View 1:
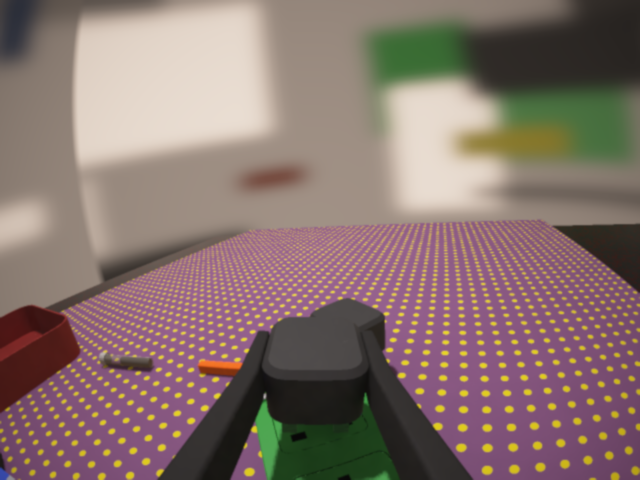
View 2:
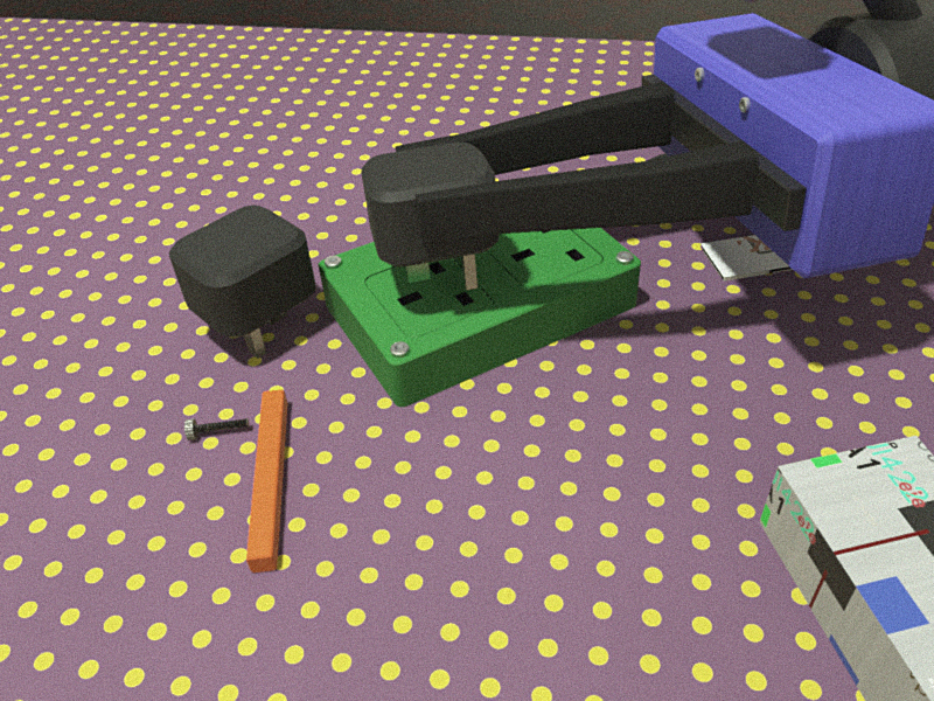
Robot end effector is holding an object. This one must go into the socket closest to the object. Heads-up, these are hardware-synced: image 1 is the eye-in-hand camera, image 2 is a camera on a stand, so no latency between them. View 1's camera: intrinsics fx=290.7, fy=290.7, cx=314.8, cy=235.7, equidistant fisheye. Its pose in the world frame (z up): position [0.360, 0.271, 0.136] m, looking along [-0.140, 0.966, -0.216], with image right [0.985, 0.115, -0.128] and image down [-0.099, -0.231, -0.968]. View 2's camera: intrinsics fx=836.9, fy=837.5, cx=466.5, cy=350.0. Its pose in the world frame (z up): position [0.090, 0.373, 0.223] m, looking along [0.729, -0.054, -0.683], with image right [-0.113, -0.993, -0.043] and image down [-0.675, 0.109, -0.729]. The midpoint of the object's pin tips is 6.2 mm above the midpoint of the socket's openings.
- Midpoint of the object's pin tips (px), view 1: (315, 415)
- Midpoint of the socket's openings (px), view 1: (315, 416)
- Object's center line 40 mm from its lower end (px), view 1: (315, 347)
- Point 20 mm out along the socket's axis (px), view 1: (310, 388)
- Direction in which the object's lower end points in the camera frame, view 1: [0.00, 0.98, 0.21]
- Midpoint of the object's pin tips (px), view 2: (438, 275)
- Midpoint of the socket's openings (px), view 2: (427, 291)
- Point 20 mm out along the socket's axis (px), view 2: (423, 248)
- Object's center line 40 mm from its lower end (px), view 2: (426, 175)
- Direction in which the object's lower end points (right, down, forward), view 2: [0.08, 0.81, 0.59]
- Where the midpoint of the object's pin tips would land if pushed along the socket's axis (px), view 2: (439, 288)
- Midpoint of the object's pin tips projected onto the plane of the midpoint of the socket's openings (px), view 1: (316, 423)

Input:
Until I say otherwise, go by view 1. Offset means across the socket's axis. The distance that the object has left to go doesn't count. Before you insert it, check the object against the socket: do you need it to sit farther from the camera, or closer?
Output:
Farther

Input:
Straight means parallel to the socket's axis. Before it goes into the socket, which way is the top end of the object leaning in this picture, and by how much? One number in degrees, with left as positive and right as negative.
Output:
-7°

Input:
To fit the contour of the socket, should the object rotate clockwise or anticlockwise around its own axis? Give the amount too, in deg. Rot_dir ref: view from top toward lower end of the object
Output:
Anticlockwise, 16°

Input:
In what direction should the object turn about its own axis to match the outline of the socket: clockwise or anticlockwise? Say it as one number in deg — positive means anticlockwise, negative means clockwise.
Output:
16

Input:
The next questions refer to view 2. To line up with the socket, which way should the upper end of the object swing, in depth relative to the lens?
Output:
Toward the lens

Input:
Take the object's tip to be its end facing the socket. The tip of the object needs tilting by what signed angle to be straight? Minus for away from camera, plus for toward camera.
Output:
-7°
